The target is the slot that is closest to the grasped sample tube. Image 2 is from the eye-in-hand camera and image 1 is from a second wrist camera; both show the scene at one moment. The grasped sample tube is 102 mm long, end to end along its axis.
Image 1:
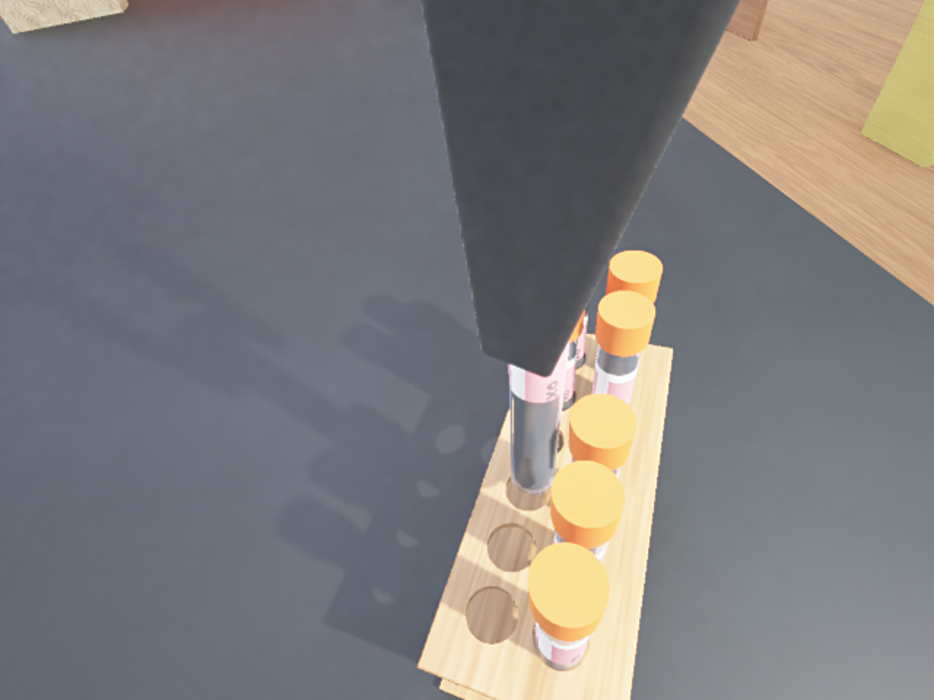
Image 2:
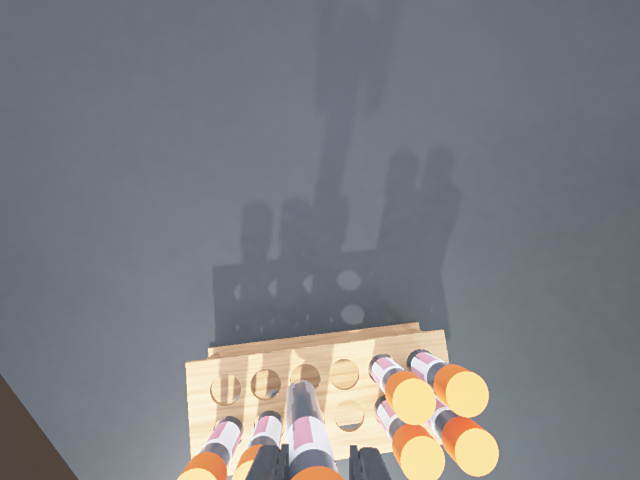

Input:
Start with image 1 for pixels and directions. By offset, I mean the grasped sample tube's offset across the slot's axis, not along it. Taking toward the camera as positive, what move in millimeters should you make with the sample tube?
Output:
-3.3 mm
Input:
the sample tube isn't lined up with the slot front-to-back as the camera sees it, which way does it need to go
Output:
back, away from the camera
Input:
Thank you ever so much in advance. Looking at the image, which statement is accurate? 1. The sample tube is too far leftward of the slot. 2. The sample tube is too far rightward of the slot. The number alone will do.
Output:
2
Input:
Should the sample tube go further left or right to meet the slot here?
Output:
left
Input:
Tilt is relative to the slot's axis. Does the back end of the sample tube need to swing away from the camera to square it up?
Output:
No
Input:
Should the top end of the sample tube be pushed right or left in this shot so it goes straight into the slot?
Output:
Left.
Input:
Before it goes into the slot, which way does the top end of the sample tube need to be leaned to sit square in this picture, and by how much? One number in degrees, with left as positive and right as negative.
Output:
2.1°
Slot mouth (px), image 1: (528, 489)
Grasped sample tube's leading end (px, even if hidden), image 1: (532, 475)
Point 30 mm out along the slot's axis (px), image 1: (526, 448)
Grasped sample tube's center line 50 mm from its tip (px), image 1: (536, 381)
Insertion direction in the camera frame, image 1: [0.11, 0.65, 0.75]
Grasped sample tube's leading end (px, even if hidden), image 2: (300, 394)
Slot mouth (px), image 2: (305, 379)
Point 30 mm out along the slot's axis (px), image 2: (305, 395)
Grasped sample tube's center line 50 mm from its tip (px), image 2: (307, 437)
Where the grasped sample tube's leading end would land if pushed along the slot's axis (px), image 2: (301, 384)
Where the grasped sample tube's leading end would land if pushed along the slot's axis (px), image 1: (532, 497)
